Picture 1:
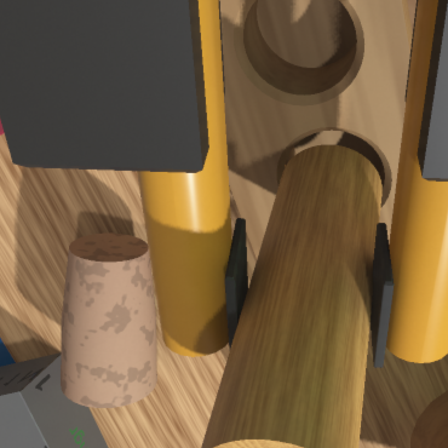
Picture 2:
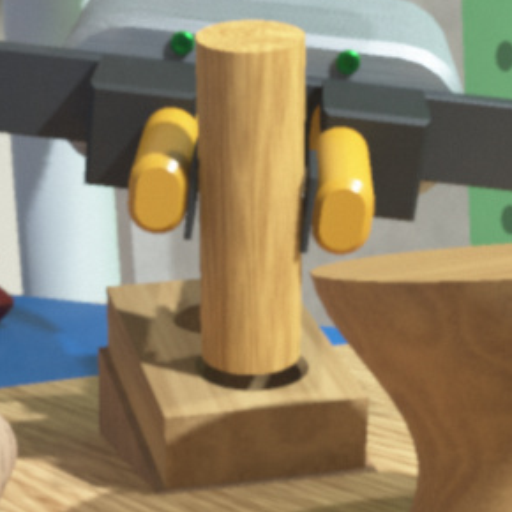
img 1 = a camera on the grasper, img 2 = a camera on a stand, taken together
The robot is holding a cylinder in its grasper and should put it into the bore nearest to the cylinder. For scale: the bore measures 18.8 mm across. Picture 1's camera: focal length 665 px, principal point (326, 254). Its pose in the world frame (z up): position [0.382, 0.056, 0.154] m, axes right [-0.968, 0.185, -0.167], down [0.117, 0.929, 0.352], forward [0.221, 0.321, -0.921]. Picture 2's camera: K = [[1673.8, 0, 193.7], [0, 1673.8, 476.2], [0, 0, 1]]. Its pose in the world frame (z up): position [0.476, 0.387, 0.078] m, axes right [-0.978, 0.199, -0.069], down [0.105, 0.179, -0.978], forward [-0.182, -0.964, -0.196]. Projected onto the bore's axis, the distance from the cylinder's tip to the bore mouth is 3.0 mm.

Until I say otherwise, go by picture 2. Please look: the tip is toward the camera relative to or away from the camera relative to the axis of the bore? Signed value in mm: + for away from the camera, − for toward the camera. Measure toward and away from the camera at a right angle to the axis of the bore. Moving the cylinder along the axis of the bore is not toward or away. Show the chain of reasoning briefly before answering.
Picture 2: tip at (250, 351), bore at (251, 366)
Picture 1: tip at (331, 188), bore at (333, 179)
Let g be the gap along the axis, d the offset away from picture 2's camera, and s the offset to the right in picture 2
s ≈ -0.2 mm
In picture 2 it looks 2.7 mm out along the axis: 0.91 g + 0.42 d = 2.7
In picture 1 it looks 1.7 mm out along the axis: 0.53 g - 0.84 d - 0.11 s = 1.7
Solving: g = 3.0 mm, d = -0.1 mm
Answer: -0.1

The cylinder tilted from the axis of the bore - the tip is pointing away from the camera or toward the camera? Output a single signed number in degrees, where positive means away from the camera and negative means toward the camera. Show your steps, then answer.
If it were straight, the cylinder would be seen about 66° from end-on
It's seen about 63° from end-on
Its rear end leans 66 - 63 = 3° toward the camera, so its tip points away from the camera
Answer: 3

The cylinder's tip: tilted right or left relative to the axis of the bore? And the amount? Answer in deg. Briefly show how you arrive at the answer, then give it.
Tip at (250, 351)
50 mm back along its center line: (250, 90)
If it were straight, that would be at (253, 86)
The difference has a component of 3.2 px left
At about 5.82 px/mm, that's 3.2 / 5.82 = 0.5 mm
Its rear end leans asin(0.5 / 50) = 1° that way, so its tip points right
Answer: 1° right

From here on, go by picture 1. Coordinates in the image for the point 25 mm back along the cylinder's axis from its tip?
(313, 282)

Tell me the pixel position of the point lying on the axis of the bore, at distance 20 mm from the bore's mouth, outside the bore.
(322, 244)

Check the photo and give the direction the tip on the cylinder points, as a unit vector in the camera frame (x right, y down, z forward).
[0.12, -0.65, 0.75]

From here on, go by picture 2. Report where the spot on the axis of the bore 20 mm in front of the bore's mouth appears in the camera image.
(252, 266)

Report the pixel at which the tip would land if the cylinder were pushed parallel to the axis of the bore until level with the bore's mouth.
(250, 366)

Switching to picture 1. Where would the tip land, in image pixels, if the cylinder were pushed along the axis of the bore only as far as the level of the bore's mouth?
(332, 179)

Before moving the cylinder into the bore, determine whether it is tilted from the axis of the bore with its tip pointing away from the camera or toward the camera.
toward

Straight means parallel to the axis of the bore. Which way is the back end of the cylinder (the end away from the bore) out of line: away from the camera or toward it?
Away from the camera
